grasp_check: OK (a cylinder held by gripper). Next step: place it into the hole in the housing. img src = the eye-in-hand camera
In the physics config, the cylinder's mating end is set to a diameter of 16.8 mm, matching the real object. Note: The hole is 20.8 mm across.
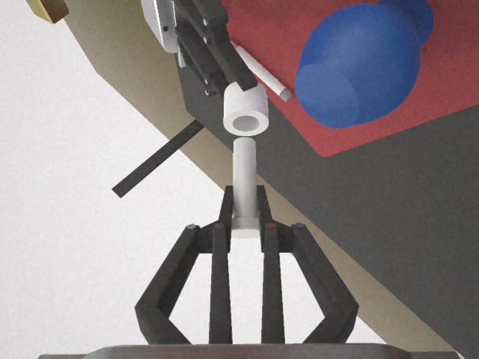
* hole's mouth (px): (246, 123)
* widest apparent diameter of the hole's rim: 27 px
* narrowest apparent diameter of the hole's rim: 16 px
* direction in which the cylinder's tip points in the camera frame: [-0.01, -0.91, 0.41]
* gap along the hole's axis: 14.0 mm
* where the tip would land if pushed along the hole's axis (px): (244, 127)
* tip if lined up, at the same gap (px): (246, 139)
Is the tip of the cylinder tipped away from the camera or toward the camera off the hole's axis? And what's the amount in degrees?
0 degrees
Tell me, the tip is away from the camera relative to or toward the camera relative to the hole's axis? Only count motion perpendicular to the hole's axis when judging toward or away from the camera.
away
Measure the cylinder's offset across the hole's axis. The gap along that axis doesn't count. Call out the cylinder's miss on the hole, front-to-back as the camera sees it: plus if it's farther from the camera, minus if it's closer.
+4.7 mm
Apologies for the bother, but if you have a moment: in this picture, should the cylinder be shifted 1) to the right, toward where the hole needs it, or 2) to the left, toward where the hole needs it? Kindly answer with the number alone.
1
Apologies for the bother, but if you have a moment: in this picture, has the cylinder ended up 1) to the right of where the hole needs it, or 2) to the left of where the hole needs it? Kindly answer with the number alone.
2
